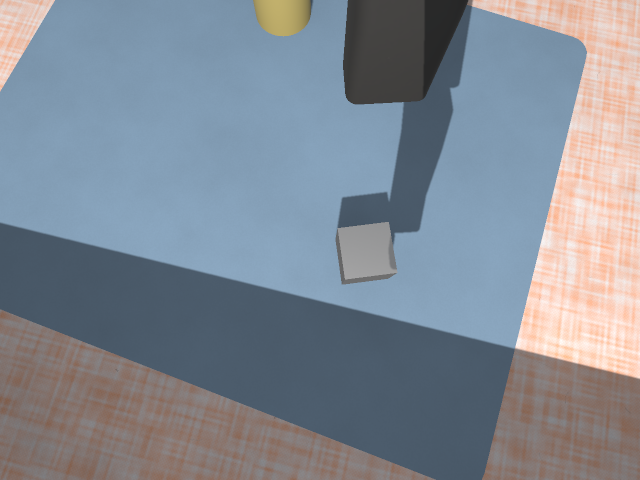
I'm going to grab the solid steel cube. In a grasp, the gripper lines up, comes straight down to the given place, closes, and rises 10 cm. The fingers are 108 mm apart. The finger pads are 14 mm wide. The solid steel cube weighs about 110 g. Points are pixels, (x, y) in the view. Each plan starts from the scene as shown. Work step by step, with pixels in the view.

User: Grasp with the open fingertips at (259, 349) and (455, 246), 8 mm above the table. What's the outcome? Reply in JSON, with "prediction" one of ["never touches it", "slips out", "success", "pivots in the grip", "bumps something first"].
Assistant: Way in: clear.
The fingers overlap it by 16 mm from their tips.
They meet a corner or a slope.
That's too steep for friction to hold.
Answer: {"prediction": "slips out"}

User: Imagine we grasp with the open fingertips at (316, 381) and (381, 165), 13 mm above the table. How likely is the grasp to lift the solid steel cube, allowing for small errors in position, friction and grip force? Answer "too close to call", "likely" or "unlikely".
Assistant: Way in: clear.
The fingers overlap it by 10 mm from their tips.
Width at the pads: 28 mm
Once gripped, the pads press on it about 10° from head-on.
Weight: about 110 g
Center of mass: (364, 254), 5 mm horizontally from the middle of where it's gripped
The pads can hold that.
Answer: likely

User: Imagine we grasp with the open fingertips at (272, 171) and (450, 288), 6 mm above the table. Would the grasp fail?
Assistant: Way in: clear.
The fingers overlap it by 18 mm from their tips.
They meet a corner or a slope.
That's too steep for friction to hold.
Answer: Yes

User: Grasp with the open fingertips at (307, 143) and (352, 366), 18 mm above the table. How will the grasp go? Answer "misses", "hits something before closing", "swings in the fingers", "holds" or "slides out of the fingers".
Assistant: Way in: clear.
The fingers overlap it by 6 mm from their tips.
They meet a corner or a slope.
That's too steep for friction to hold.
Answer: slides out of the fingers

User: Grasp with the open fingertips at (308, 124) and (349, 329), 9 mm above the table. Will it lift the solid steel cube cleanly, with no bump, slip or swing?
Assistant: Way in: clear.
The fingers overlap it by 15 mm from their tips.
They only catch its edge, so the first finger pushes it aside.
Answer: No.
